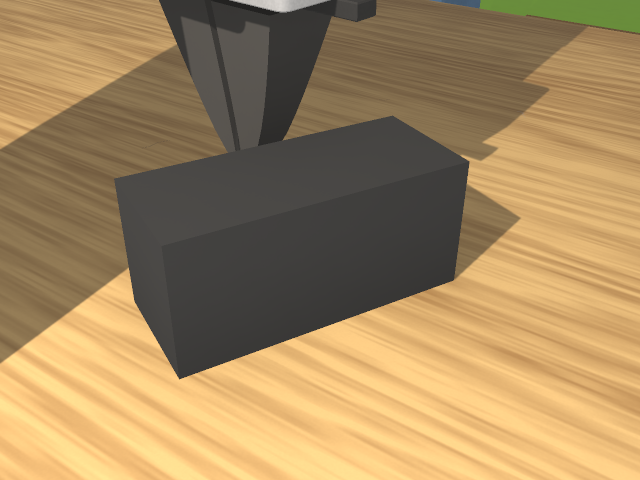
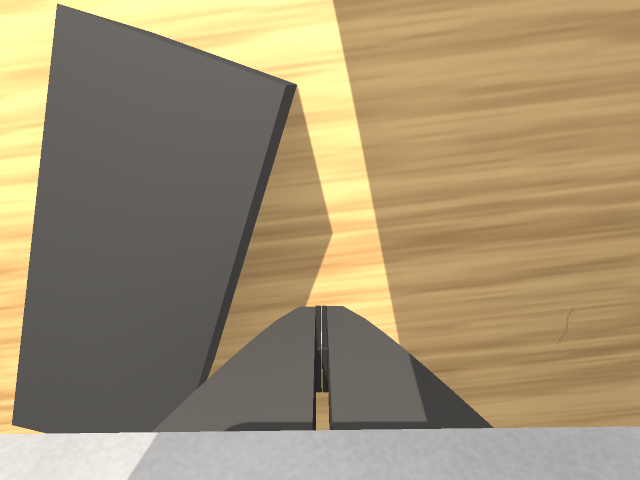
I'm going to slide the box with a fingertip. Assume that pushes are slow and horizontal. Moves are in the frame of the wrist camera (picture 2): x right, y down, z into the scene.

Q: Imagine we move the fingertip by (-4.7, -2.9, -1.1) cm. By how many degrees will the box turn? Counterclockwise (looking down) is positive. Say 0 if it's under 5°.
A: 20
